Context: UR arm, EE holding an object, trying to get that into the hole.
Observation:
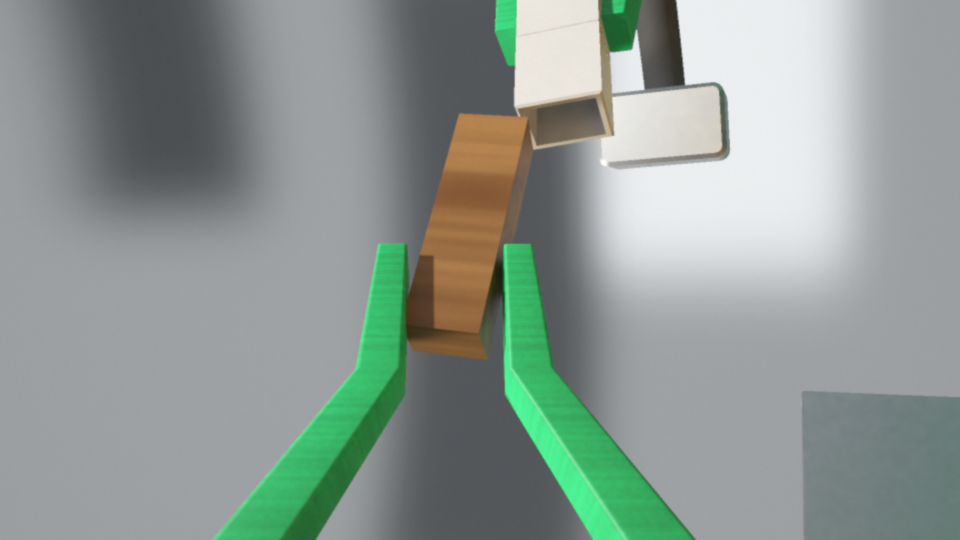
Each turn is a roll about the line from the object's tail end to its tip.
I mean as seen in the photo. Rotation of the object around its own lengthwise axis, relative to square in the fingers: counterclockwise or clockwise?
counterclockwise
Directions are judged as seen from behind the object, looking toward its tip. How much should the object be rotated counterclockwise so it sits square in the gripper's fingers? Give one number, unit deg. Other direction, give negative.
-10.5
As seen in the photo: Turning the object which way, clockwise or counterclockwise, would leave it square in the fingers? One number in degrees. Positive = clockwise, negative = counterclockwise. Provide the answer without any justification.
10.5
